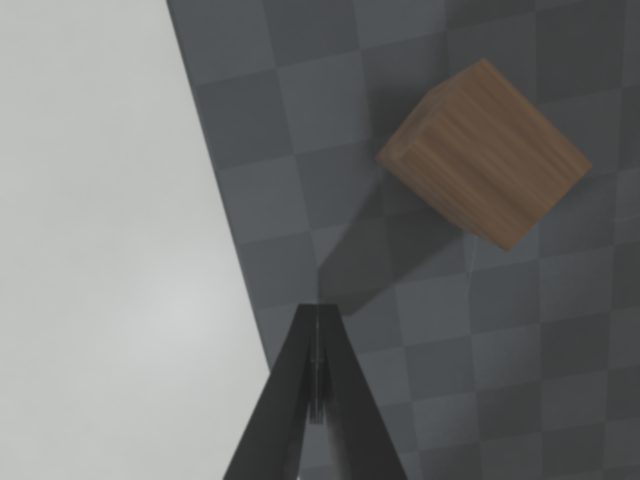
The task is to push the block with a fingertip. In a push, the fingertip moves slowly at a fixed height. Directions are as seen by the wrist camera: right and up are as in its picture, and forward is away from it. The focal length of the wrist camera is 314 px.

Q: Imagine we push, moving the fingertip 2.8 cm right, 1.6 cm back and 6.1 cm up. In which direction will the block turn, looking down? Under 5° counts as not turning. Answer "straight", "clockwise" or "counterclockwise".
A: clockwise
